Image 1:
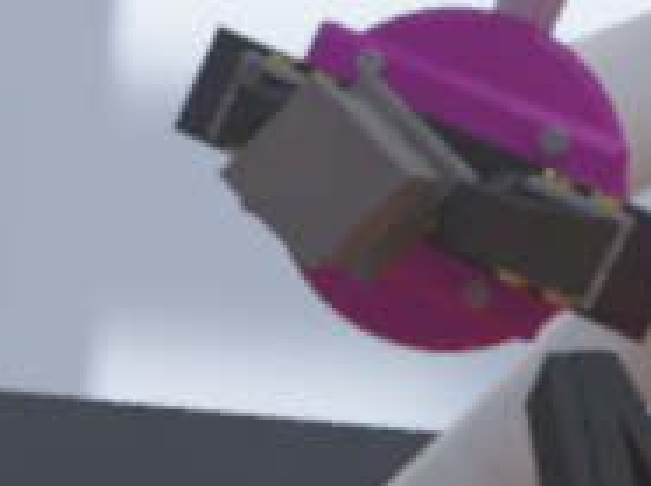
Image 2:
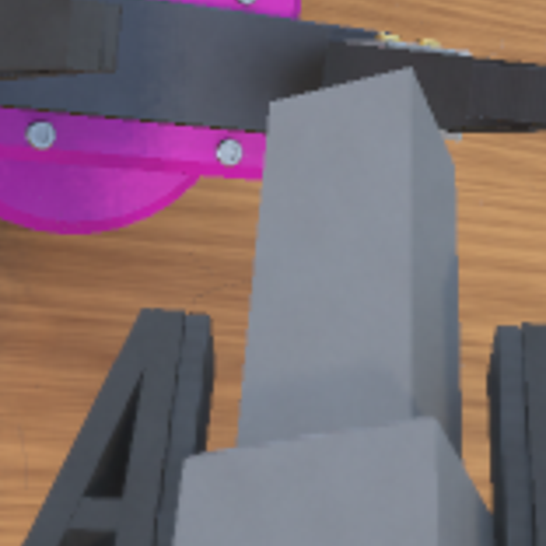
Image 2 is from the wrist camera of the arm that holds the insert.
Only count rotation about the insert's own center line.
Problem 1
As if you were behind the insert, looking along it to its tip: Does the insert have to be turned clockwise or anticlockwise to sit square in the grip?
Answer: Clockwise

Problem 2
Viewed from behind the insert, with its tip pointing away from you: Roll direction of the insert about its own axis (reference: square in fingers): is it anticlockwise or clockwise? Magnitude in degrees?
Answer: Anticlockwise, 21 degrees

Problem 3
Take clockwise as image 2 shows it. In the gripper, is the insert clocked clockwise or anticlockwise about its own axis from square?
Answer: Anticlockwise
